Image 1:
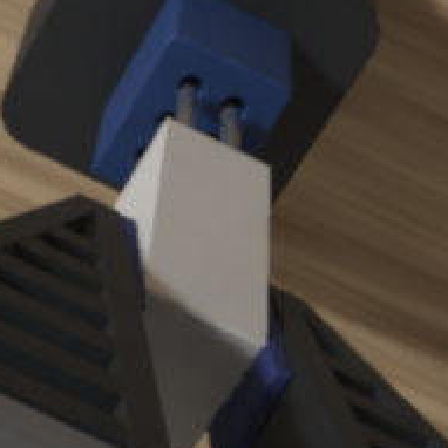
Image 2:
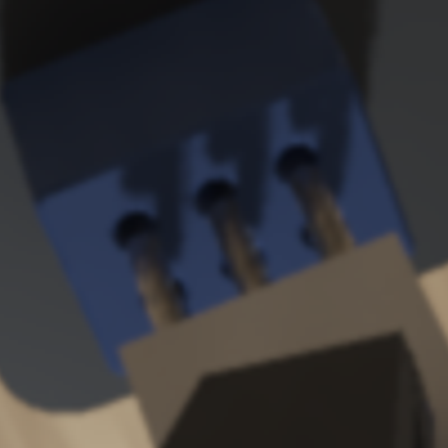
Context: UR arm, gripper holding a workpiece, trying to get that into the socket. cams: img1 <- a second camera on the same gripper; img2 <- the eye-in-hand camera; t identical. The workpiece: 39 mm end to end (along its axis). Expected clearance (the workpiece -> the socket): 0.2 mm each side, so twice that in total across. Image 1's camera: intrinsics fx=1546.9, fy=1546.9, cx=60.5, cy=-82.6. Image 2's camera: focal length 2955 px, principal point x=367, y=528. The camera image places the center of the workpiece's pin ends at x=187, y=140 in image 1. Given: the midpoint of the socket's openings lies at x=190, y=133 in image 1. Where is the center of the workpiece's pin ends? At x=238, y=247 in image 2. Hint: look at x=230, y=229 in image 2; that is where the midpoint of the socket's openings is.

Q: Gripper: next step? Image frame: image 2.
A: It's lined up and straight, so push it straight in.
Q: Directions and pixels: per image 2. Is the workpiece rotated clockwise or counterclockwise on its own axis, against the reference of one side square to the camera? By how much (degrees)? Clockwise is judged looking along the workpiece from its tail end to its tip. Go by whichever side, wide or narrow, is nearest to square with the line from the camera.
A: 0°
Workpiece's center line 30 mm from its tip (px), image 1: x=167, y=319
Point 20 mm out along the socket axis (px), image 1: x=179, y=242
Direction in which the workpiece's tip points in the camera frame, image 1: [0.13, -0.40, 0.91]
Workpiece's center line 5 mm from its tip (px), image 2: x=258, y=295
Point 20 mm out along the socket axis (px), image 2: x=314, y=433
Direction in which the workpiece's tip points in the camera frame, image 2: [-0.26, -0.62, 0.74]
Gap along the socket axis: 1.6 mm
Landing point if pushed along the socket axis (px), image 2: x=232, y=232
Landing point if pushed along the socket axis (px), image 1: x=188, y=133
